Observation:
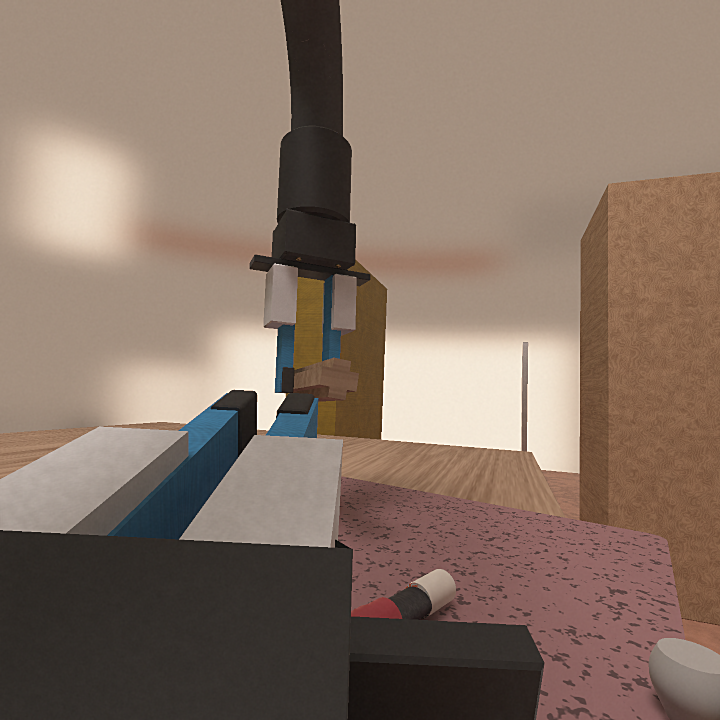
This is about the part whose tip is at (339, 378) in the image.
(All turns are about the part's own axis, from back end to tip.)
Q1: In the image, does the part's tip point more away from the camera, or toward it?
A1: toward
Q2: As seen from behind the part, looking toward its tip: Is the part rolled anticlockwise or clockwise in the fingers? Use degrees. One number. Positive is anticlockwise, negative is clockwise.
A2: 8
